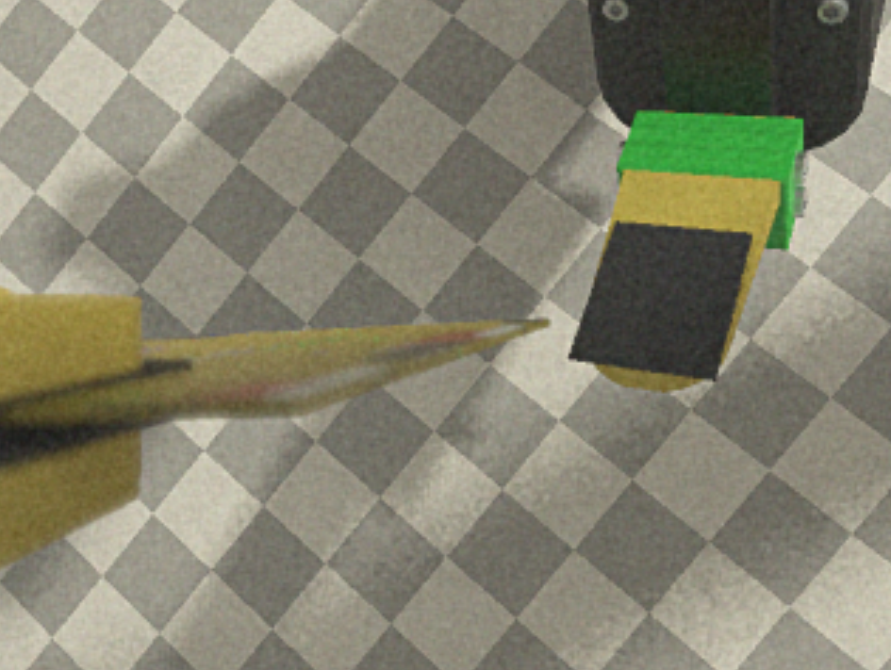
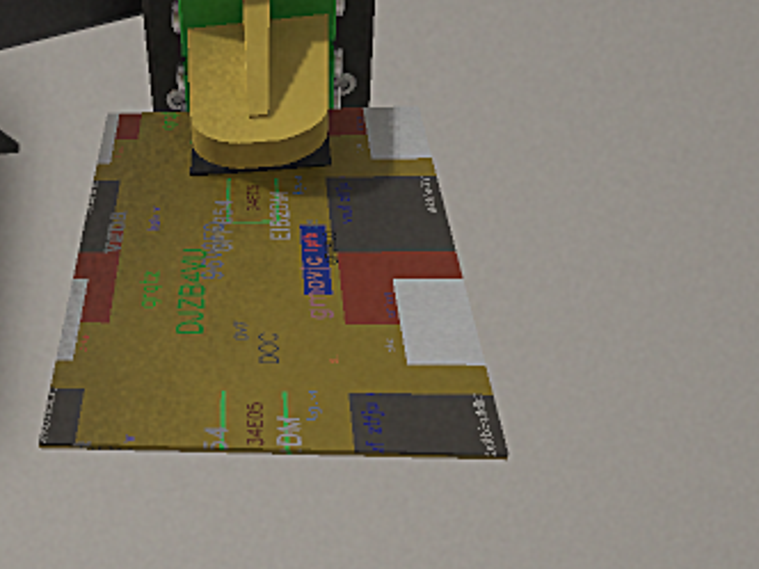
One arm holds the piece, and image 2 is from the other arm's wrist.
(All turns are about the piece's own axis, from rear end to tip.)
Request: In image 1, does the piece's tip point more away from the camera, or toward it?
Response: Away
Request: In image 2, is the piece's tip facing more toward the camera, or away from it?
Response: Toward
